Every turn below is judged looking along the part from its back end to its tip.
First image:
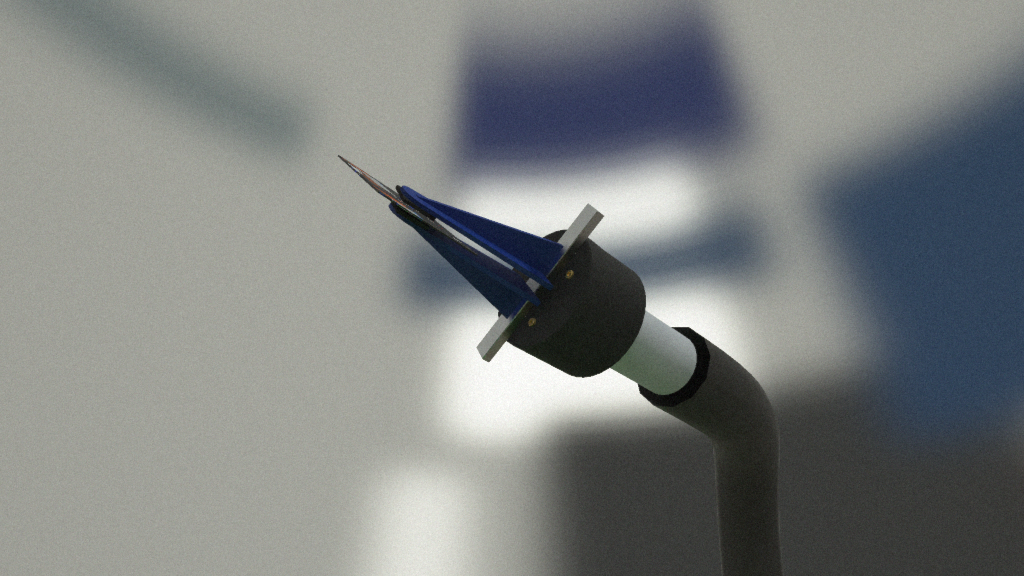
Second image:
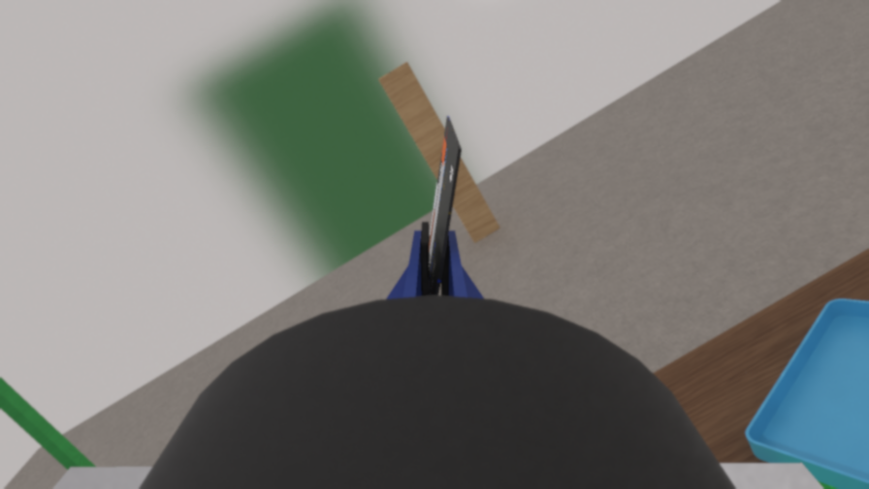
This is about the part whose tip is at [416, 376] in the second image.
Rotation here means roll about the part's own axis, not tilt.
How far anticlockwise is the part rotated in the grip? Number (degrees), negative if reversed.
2
